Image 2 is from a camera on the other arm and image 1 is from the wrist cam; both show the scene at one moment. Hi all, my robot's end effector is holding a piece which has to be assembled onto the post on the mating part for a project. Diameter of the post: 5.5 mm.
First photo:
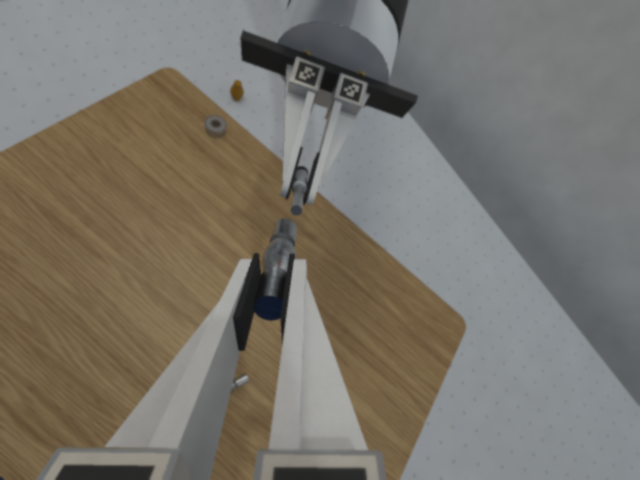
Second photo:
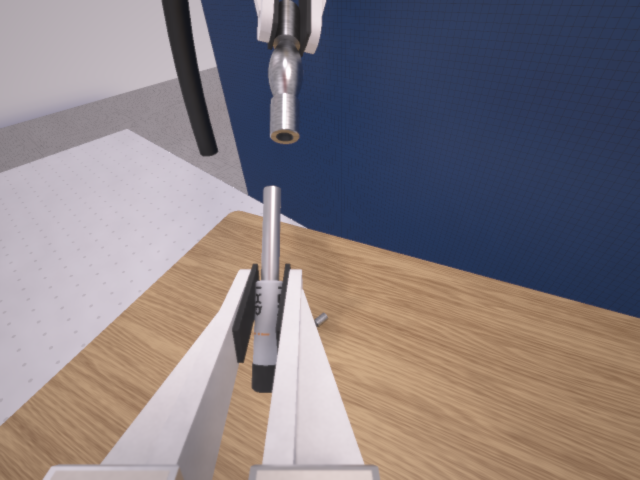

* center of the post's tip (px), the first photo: (296, 210)
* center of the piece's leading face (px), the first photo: (285, 228)
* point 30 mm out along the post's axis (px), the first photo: (292, 241)
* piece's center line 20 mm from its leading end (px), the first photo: (280, 253)
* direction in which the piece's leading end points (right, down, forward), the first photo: [0.01, -0.49, 0.87]
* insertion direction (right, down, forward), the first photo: [0.01, -0.49, 0.87]
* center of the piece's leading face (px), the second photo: (284, 137)
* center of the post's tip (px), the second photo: (272, 189)
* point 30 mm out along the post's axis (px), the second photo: (274, 105)
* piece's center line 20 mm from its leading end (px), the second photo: (285, 84)
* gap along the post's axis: 18.9 mm
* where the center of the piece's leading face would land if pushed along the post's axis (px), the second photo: (283, 190)
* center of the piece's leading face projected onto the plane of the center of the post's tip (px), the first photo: (288, 210)

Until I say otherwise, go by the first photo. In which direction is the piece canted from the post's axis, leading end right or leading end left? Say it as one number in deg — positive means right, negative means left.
0

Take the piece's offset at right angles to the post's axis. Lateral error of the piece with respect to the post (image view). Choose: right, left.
Left

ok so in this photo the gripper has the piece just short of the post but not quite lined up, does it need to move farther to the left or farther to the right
farther to the right

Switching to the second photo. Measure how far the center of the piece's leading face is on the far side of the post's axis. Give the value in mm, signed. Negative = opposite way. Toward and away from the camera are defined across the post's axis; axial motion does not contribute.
0.7

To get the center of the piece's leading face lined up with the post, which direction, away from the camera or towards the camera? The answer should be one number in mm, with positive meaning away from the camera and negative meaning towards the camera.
-0.7

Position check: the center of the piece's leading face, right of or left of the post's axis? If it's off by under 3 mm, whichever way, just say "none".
right

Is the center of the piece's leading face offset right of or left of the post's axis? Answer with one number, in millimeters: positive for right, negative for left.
3.6
